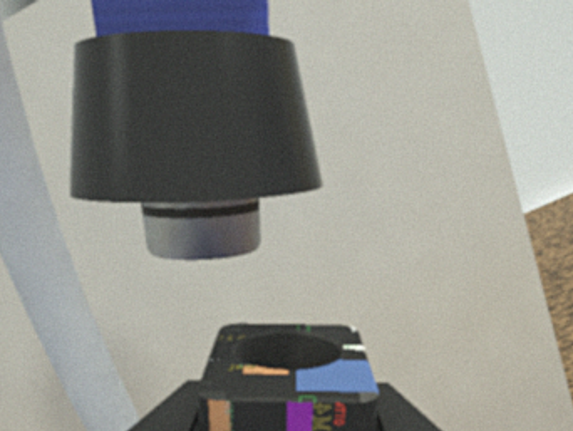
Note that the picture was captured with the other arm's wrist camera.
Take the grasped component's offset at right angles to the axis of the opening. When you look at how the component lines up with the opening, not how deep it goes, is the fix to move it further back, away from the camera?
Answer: No

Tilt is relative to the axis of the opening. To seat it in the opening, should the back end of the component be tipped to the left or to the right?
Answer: right

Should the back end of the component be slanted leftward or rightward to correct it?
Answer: It should be slanted rightward.

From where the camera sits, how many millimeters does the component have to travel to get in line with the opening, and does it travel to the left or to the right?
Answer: 18.8 mm, to the right

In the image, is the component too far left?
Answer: Yes

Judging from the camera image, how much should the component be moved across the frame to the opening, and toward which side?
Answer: 18.8 mm toward the right
